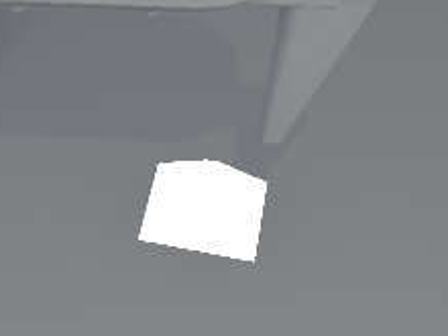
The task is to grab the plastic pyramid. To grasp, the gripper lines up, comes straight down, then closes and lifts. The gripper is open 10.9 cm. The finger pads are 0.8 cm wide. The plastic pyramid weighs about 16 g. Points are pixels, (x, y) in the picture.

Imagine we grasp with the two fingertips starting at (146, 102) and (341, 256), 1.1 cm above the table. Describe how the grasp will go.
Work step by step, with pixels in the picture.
Way in: clear.
The fingers overlap it by 0.6 cm from their tips.
They meet a corner or a slope.
That's too steep for friction to hold.
Answer: It slips out of the fingers as they lift.
